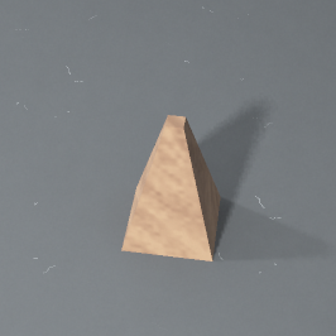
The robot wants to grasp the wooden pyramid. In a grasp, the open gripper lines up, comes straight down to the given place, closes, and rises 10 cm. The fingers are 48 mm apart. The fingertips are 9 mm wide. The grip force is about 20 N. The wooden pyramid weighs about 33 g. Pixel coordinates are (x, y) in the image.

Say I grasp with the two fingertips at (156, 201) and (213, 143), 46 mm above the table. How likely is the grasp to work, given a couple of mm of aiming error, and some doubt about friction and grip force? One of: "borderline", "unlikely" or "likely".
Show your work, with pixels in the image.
Way in: clear.
The fingers overlap it by 18 mm from their tips.
They only catch its edge, so the first finger pushes it aside.
Answer: unlikely
